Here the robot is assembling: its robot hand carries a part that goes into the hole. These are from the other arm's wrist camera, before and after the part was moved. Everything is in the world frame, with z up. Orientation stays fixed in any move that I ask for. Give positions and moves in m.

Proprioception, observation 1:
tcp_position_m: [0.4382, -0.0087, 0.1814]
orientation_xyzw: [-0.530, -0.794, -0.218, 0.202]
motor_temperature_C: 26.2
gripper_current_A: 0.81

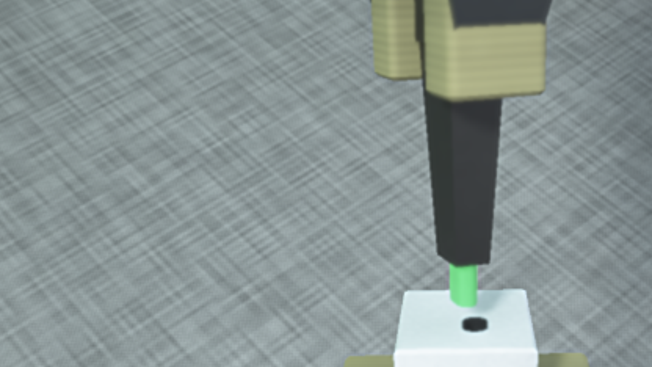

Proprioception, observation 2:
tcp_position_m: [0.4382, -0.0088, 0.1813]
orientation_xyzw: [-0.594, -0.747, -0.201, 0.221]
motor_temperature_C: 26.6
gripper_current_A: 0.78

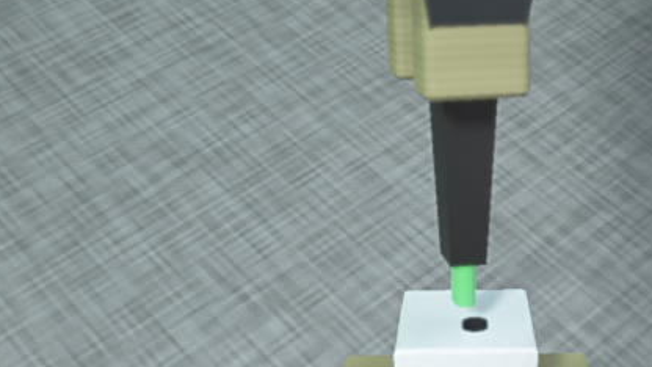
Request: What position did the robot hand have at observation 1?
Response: [0.4382, -0.0087, 0.1814]
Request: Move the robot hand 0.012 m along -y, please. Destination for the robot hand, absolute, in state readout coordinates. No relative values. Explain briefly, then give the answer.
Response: Now at [0.4382, -0.0088, 0.1813]
Move by [0.0000, -0.0120, 0.0000]
x: 0.4382 + 0.0000 = 0.4382
y: -0.0088 - 0.0120 = -0.0208
z: 0.1813 + 0.0000 = 0.1813
=> [0.4382, -0.0208, 0.1813]
